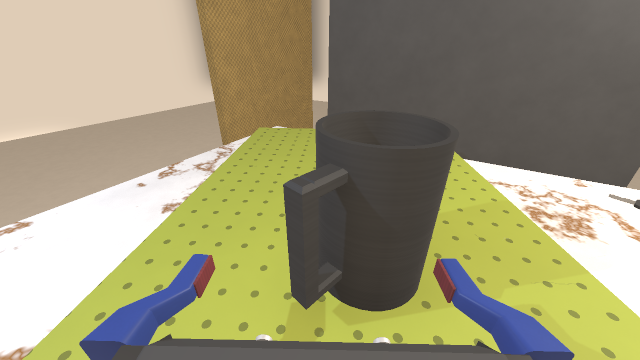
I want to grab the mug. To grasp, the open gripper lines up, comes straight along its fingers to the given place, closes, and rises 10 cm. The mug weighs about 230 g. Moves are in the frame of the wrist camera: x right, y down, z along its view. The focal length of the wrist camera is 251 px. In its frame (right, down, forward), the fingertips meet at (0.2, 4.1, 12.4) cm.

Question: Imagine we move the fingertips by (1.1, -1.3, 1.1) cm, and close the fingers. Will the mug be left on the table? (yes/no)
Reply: no

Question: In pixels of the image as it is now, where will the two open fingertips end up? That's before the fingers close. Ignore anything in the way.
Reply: (242, 231) and (445, 234)

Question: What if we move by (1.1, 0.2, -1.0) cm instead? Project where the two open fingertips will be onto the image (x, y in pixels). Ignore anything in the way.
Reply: (227, 273) and (468, 277)

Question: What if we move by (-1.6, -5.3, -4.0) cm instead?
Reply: (114, 141) and (441, 144)

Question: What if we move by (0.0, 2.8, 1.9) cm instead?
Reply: (227, 299) and (419, 303)

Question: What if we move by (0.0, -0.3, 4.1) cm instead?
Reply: (240, 237) and (406, 239)

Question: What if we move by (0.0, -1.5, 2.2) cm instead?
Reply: (229, 223) and (416, 226)

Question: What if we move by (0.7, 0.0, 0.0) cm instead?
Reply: (228, 261) and (449, 265)

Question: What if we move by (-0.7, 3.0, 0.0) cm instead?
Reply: (200, 321) and (420, 326)
